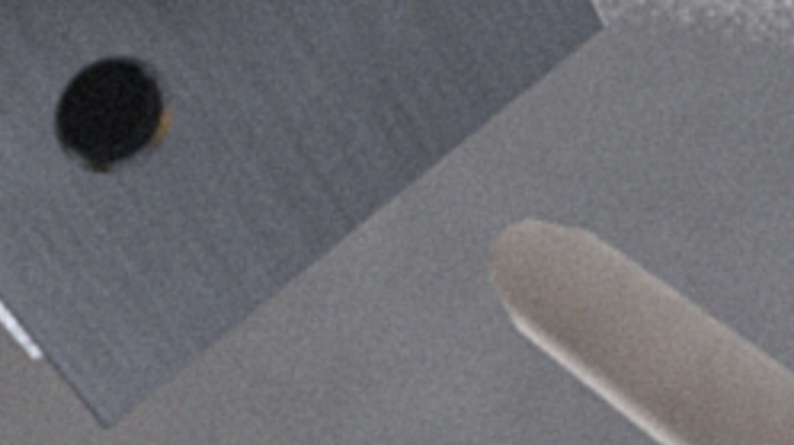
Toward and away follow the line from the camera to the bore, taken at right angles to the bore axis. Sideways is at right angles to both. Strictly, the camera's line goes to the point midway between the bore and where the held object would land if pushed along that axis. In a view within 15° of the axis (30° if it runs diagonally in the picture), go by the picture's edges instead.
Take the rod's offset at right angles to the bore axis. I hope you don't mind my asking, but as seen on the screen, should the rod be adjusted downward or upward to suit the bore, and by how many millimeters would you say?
Downward, 13.3 mm
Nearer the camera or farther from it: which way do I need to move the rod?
Nearer the camera.
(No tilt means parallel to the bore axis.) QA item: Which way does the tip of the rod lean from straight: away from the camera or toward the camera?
The tip leans 2.4° toward the camera.
